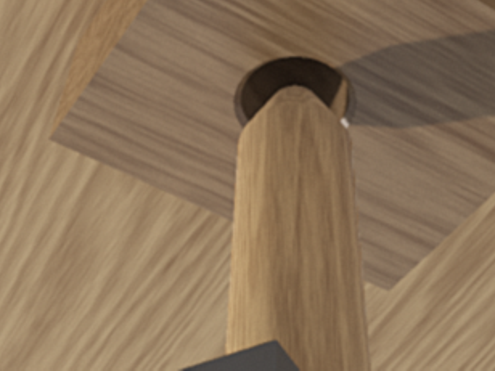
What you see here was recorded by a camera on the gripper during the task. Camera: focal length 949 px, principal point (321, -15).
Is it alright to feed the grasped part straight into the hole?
Yes. It's lined up and straight, so push it straight in.

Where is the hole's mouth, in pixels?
(295, 104)

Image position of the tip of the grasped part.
(294, 104)

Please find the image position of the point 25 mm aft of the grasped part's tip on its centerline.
(295, 206)

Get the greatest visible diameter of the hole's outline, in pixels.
110

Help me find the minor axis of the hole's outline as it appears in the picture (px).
84

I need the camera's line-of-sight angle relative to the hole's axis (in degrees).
40

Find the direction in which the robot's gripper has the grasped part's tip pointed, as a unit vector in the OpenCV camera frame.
[-0.03, -0.54, 0.84]

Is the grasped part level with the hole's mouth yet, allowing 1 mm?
Yes

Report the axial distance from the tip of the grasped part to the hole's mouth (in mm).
0.1

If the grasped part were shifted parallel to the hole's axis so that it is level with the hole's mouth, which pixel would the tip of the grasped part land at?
(294, 103)

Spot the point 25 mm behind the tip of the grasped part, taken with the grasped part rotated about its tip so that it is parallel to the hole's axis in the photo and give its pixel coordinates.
(295, 206)
